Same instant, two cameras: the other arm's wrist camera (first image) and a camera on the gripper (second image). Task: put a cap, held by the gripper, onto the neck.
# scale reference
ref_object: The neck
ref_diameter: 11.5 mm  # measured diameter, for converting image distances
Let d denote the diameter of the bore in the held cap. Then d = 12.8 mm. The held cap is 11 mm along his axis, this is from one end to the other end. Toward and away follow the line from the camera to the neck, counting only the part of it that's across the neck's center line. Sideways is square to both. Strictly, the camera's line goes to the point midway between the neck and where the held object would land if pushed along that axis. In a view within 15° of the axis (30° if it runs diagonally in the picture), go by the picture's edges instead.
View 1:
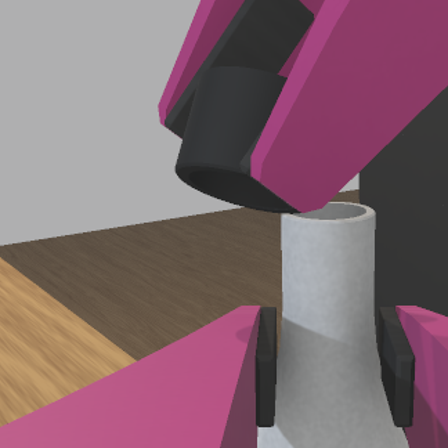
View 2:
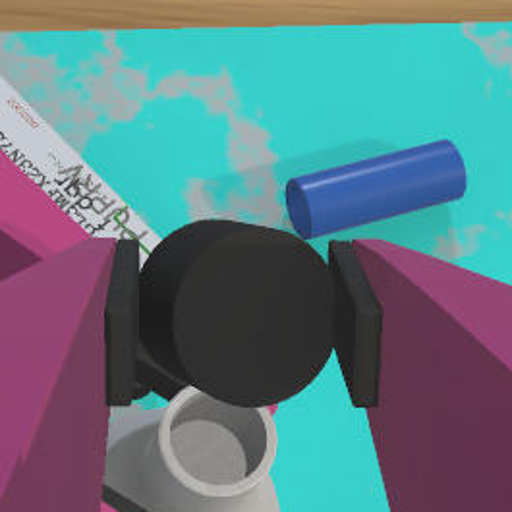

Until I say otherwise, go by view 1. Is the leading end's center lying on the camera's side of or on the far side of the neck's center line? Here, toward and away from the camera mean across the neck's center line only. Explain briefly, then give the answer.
View 1: leading end at [242, 191], neck at [328, 210]
View 2: leading end at [211, 301], neck at [218, 436]
Let g be the gap along the axis, d the offset away from view 1's camera, and s the offset to the right in view 1
s ≈ -10.0 mm
In view 1 it looks 2.3 mm out along the axis: 0.98 g + 0.22 d + 0.01 s = 2.3
In view 2 it looks -7.3 mm across the axis (right is positive): 1.0 d + 0.02 s = -7.3
Solving: g = 4.0 mm, d = -7.1 mm
Final answer: Camera's side
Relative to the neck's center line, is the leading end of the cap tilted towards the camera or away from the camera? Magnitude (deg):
26 degrees towards
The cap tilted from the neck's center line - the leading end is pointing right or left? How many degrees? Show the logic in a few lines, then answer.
Leading end at [242, 191]
10 mm back along its center line: [264, 109]
If it were straight, that would be at [239, 101]
The difference has a component of 23.1 px right
At about 8.87 px/mm, that's 23.1 / 8.87 = 2.6 mm
Its tail end leans asin(2.6 / 10) = 15° that way, so its leading end points left
Final answer: 15 degrees left
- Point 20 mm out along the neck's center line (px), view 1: [328, 40]
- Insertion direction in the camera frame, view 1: [0.01, 0.95, 0.33]
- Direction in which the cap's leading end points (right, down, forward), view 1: [-0.25, 0.96, -0.12]
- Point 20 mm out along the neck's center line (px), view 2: [254, 377]
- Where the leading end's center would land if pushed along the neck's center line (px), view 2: [206, 315]
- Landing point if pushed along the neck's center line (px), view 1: [243, 225]
